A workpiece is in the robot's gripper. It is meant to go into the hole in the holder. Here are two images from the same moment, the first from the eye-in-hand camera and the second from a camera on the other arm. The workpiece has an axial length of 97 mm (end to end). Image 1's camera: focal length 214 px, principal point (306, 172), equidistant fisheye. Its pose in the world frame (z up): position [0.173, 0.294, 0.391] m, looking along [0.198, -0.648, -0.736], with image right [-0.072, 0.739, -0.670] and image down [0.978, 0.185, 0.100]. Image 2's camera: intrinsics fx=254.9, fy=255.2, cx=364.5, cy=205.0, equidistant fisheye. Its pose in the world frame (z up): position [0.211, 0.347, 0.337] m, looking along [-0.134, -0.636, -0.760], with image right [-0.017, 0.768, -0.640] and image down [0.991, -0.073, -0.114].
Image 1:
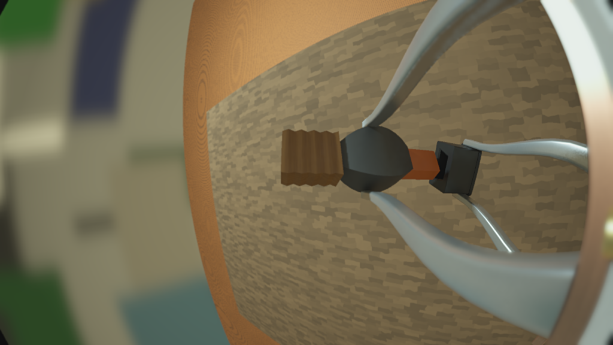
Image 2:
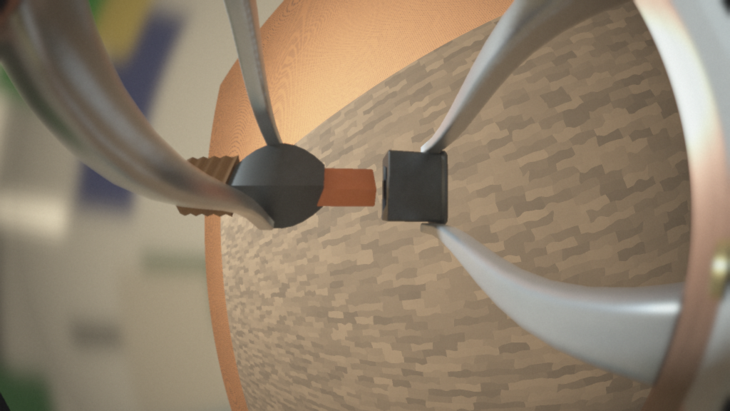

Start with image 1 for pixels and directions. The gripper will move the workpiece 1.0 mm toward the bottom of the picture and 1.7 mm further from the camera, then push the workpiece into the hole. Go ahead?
No. That move goes the wrong way. Tilt the workpiece's rear end 2 deg toward the top of the picture and 4 deg further from the camera, pivoting on its tip. Turn it 42 deg clockwise, as seen from its rear end. Shift the workpiece 1.0 mm toward the bottom of the picture and 1.7 mm nearer to the camera. Then guide it straight in.
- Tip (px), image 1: (433, 163)
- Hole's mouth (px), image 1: (440, 166)
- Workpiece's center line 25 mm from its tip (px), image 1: (403, 162)
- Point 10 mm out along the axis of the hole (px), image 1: (429, 165)
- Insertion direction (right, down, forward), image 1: [1.00, 0.06, 0.04]
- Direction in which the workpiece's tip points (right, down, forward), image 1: [0.99, 0.02, 0.10]
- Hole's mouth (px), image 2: (384, 187)
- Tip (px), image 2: (373, 185)
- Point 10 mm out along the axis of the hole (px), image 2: (363, 186)
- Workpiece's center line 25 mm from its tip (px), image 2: (320, 185)
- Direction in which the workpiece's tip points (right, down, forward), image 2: [0.99, 0.01, 0.14]
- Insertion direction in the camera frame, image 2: [1.00, 0.03, 0.07]
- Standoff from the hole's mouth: 5.1 mm
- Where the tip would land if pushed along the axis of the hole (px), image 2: (384, 186)
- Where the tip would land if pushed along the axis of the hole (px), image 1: (439, 164)

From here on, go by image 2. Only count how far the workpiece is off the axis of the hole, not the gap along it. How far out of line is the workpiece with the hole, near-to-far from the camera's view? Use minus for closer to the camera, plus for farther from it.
+2.0 mm
